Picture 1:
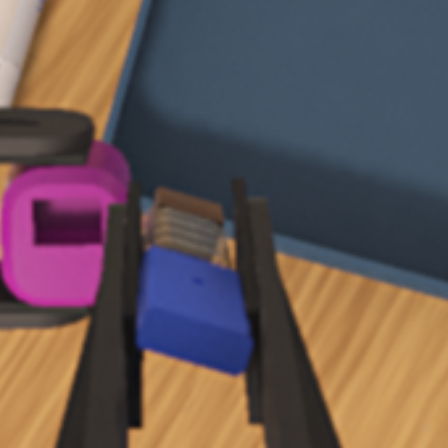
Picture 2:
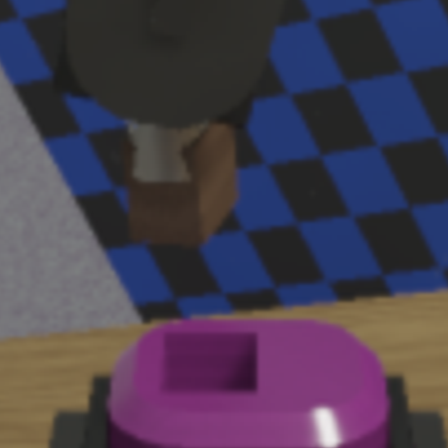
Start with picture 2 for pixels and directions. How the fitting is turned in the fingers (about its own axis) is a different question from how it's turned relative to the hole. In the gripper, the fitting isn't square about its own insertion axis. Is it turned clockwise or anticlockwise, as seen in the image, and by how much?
clockwise, 19°
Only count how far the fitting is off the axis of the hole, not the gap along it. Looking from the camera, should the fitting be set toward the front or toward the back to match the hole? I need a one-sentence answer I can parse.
It should be set toward the front.
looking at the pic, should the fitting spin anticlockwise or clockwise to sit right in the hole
anticlockwise
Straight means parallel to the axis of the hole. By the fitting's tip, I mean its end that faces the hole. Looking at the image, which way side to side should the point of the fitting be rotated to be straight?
Left
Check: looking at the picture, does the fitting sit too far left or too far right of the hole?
Too far left
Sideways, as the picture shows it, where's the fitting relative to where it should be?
Too far left
